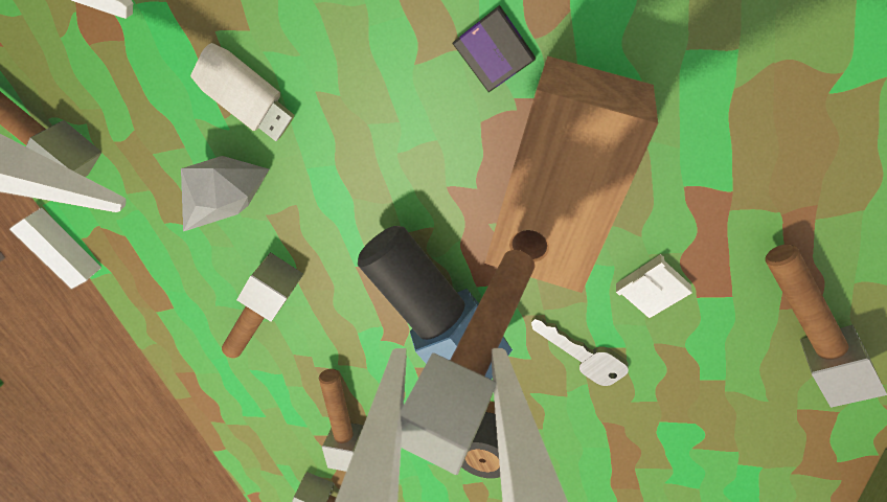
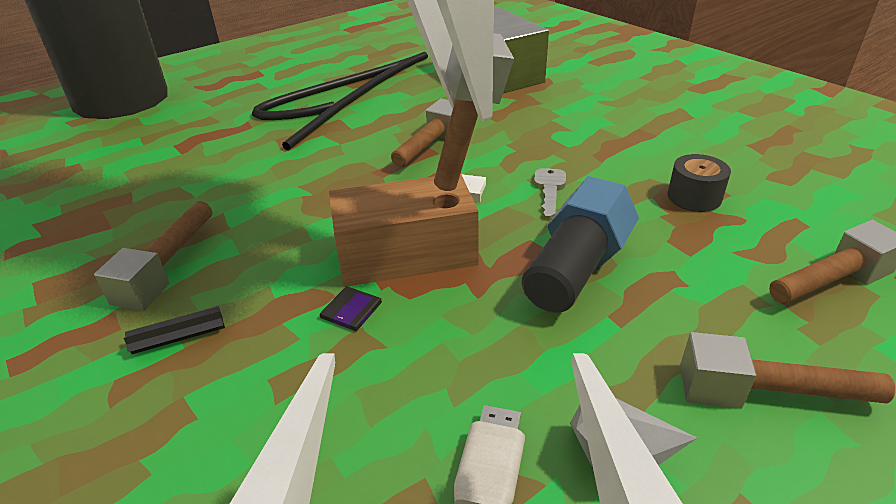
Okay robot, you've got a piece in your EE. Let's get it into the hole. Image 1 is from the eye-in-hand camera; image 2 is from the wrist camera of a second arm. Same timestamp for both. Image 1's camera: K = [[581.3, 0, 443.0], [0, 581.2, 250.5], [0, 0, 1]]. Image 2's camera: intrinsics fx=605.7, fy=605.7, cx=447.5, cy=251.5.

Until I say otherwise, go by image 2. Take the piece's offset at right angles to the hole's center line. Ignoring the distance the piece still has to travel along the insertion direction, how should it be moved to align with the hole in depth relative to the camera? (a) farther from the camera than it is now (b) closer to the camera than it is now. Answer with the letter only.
a
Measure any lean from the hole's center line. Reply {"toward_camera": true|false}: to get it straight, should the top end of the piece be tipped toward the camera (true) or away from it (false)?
{"toward_camera": false}
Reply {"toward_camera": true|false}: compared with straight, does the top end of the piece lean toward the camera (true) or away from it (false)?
{"toward_camera": true}
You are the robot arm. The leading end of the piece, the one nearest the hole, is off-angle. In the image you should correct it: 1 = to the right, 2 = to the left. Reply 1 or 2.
1
